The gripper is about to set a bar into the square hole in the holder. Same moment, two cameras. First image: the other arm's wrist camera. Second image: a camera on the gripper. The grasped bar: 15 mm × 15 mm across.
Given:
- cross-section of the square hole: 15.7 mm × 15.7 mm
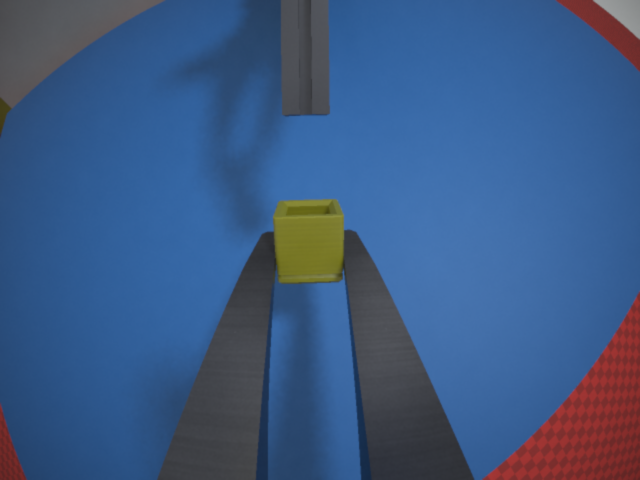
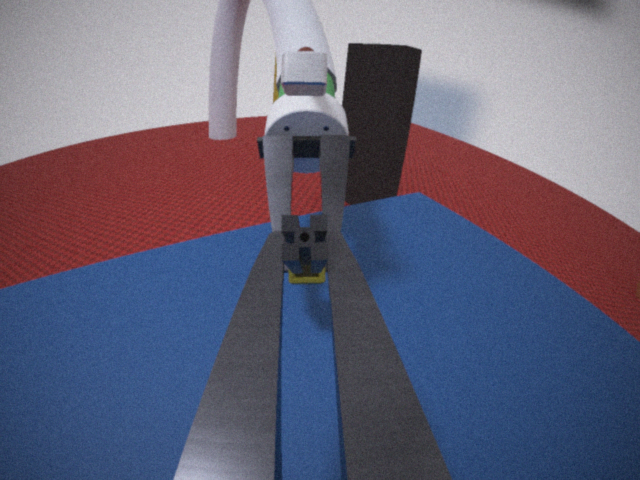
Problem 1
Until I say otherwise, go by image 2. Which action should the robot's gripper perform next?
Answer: It's lined up and straight, so push it straight in.
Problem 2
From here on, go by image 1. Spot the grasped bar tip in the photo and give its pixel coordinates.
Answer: (306, 115)
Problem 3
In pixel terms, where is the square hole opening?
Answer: (308, 207)
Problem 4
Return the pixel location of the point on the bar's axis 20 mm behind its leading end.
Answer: (305, 58)
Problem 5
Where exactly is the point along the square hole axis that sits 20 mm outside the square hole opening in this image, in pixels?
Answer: (306, 151)
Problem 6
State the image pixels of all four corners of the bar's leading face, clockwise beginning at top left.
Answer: (282, 114), (329, 113), (326, 115), (285, 116)
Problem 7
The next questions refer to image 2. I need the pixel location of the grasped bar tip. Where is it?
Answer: (306, 259)
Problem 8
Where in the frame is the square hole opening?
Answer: (306, 264)
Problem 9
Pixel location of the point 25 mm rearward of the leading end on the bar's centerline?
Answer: (305, 252)
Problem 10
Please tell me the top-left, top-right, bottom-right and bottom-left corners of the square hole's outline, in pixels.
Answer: (294, 252), (318, 252), (319, 276), (294, 277)
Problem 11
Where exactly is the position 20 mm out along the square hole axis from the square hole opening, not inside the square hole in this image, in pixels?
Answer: (306, 261)
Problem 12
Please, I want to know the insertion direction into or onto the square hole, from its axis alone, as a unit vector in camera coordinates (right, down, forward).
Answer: [-0.04, 0.17, 0.98]
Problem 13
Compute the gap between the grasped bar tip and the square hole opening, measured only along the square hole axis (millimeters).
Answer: 32.7
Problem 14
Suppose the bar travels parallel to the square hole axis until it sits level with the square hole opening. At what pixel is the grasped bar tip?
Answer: (306, 264)
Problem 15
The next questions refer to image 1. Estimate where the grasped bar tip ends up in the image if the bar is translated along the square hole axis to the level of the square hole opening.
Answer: (308, 207)
